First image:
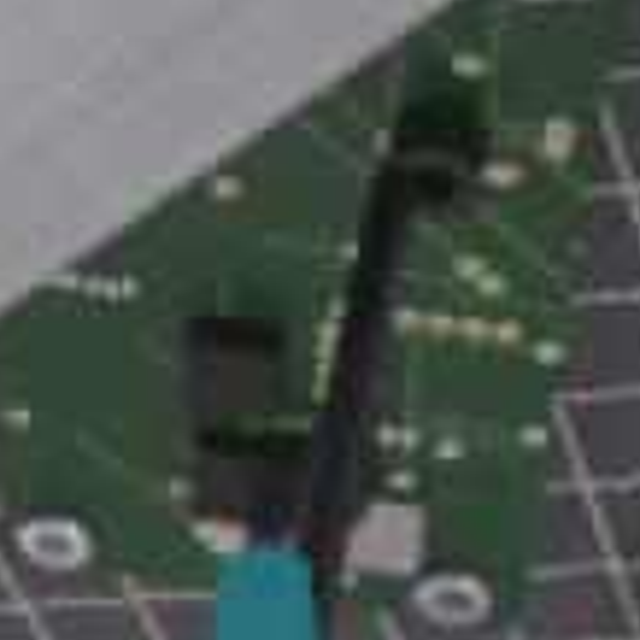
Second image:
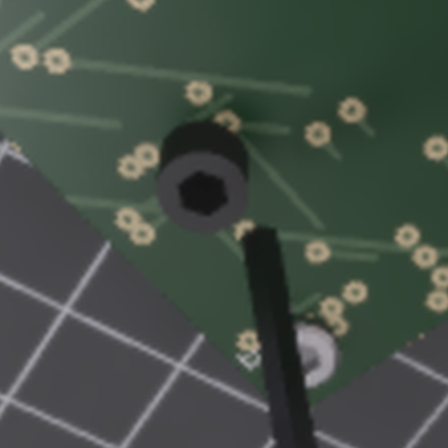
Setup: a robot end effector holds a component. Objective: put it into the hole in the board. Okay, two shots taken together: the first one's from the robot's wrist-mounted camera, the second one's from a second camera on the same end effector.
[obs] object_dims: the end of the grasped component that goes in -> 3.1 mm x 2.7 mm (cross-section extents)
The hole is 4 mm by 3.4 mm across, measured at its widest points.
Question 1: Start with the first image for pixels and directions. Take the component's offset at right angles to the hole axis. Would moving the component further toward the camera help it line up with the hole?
No

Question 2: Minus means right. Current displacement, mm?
2.4 mm

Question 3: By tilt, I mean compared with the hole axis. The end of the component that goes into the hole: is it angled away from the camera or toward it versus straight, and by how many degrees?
Away from the camera, 9°

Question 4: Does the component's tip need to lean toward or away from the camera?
It needs to lean toward the camera.

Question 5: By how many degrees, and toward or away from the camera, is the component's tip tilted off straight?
9 degrees, away from the camera.
